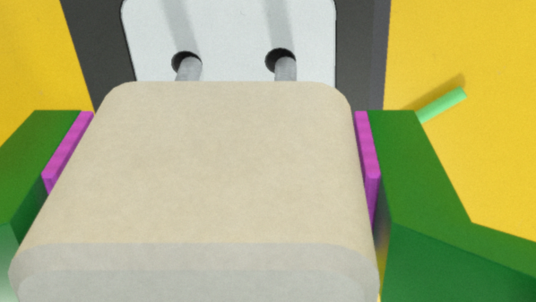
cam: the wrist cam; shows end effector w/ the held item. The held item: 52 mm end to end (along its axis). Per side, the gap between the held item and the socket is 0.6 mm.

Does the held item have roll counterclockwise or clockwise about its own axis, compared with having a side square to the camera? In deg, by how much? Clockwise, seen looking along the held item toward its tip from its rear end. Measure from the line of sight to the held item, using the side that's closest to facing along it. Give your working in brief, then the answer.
Across its tip, its midline runs from (181, 65) to (296, 64)
Square to the camera, that would run from (181, 54) to (295, 74)
So it's rolled about 12° counterclockwise
Answer: counterclockwise, 12°
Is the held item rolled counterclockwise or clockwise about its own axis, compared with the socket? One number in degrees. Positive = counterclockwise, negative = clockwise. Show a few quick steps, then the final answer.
Across its tip, its midline runs from (181, 65) to (296, 64)
Matched to the socket, that would run from (182, 66) to (296, 63)
So it's rolled about 2° clockwise
Answer: -2
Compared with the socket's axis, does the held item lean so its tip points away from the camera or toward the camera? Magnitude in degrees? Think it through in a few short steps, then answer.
If it were straight, the held item would be seen about 32° from end-on
It's seen about 32° from end-on
Its rear end leans 32 - 32 = 0°
Answer: 0°
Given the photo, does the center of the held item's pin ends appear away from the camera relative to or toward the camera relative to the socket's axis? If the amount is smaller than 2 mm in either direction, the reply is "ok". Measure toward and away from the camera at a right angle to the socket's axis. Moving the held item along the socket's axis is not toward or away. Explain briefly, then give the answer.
Tip at (239, 65), socket at (233, 62)
Gap along the axis ≈ 0.2 mm
Pushed straight in, it lands at (239, 64)
Its miss has a component of 0.7 px away from the camera
Scale that way ≈ 4.18 px/mm
Offset = 0.7 / 4.18 = 0.2 mm
Answer: ok
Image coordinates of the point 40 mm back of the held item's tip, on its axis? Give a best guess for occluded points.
(210, 225)
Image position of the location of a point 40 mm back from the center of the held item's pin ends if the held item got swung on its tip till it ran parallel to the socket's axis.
(210, 225)
